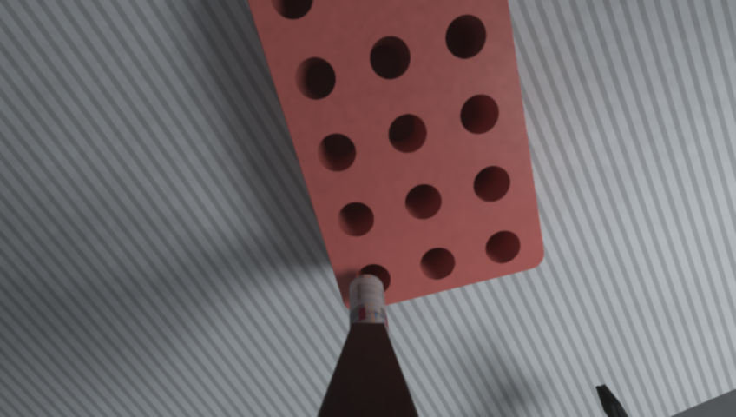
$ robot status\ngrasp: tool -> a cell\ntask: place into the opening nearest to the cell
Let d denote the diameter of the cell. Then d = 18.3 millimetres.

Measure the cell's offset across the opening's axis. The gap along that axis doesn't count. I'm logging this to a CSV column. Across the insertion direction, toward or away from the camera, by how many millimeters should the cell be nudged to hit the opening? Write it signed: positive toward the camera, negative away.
0.9
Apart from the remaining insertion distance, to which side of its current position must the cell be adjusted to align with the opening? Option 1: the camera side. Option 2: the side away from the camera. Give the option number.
1
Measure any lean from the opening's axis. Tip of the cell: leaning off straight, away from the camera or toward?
Toward
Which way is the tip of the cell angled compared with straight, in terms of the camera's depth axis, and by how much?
Toward the camera, 6°
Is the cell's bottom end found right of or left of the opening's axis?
left
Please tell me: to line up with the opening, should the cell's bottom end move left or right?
right
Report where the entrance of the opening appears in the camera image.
(373, 280)
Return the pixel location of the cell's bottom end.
(366, 288)
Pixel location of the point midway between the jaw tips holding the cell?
(367, 350)
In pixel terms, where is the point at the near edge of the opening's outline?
(372, 264)
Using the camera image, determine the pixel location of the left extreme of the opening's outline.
(355, 281)
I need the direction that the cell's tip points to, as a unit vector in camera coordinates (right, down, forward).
[-0.04, -0.40, 0.92]
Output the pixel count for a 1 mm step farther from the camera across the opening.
1.6
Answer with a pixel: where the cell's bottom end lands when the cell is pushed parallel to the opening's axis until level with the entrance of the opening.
(365, 282)
